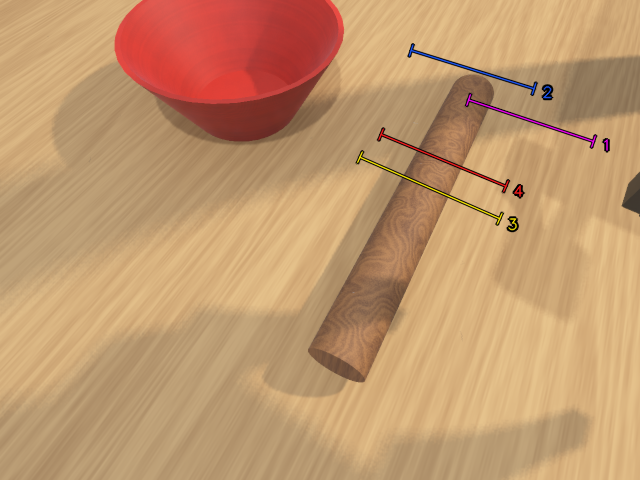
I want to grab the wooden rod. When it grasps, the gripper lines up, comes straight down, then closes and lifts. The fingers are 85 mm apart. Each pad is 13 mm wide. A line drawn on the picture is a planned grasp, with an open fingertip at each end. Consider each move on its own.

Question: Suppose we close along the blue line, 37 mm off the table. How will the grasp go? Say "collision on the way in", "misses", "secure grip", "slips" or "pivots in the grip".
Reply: misses

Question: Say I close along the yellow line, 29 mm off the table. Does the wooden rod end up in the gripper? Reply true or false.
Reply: false

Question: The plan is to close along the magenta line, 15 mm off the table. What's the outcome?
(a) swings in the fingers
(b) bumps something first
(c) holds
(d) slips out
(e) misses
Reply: b
